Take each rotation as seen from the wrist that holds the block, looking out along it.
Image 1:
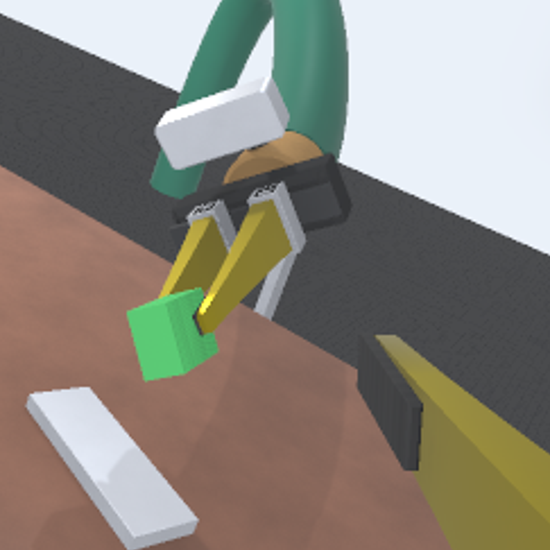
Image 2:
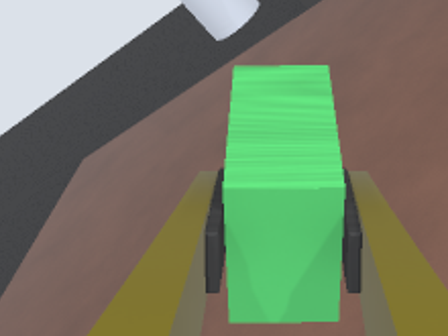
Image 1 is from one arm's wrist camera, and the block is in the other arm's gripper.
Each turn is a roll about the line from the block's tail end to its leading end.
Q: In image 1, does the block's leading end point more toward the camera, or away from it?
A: Toward
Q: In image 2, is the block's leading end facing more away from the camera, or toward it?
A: Away
